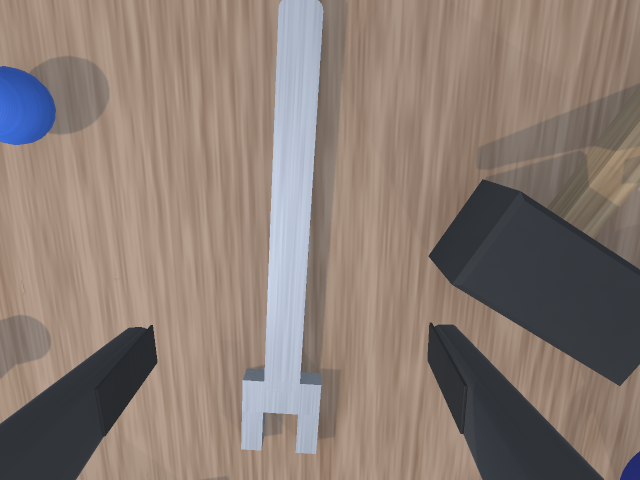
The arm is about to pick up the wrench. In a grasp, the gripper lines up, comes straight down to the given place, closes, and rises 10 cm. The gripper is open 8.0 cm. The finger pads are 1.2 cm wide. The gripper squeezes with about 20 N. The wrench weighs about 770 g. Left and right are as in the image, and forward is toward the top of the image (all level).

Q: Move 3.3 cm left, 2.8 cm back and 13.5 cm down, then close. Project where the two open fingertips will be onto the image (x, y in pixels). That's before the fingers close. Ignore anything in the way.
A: (190, 277) and (319, 275)

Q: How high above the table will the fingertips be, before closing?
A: 0.7 cm

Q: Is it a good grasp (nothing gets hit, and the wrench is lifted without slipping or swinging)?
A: Yes

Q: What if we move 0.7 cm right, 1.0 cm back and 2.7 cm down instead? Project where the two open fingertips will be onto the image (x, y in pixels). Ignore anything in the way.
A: (205, 333) and (427, 331)

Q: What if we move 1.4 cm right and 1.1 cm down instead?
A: (212, 327) and (464, 325)

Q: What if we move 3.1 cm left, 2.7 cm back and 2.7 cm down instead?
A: (106, 373) and (322, 371)

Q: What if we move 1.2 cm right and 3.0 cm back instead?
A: (202, 431) and (460, 429)

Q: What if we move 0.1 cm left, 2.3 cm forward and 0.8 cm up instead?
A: (131, 280) and (437, 277)

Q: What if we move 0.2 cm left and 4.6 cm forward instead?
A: (131, 186) and (432, 182)

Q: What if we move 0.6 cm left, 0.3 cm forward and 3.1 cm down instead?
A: (171, 293) and (392, 290)

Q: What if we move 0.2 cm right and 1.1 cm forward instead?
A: (160, 309) and (439, 306)
